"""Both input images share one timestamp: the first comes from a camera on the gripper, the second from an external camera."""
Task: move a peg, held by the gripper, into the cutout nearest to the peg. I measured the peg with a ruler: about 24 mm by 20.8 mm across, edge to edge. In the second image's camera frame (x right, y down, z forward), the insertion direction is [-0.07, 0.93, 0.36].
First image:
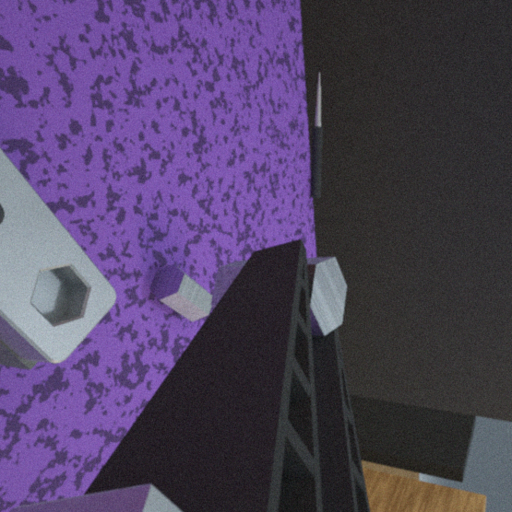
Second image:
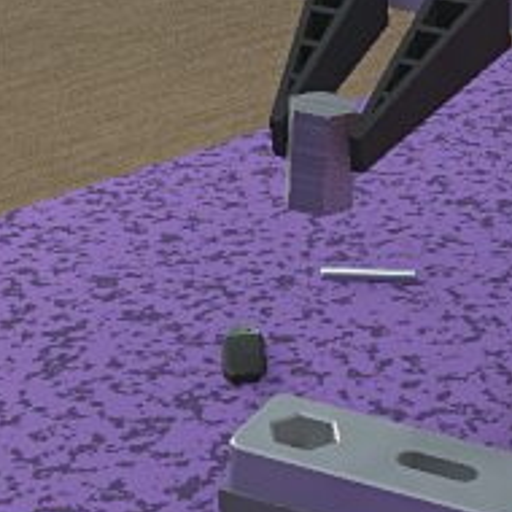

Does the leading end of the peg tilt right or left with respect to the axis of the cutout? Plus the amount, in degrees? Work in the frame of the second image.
0.0 deg
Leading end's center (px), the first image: [235, 295]
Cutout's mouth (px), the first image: [62, 294]
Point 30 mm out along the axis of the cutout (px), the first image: [115, 294]
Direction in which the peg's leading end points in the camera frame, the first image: [-0.90, 0.00, 0.43]
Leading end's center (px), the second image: [318, 202]
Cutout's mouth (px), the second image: [304, 430]
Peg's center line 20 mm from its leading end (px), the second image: [321, 145]
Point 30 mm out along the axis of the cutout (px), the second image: [308, 352]
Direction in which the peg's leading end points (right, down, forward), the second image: [-0.07, 0.93, 0.36]
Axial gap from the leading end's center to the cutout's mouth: 84.8 mm
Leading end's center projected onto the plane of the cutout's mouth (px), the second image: [304, 430]
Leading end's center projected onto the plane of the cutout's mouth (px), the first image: [62, 294]
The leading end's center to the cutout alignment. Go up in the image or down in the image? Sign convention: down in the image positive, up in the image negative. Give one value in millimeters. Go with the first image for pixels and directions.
-0.1
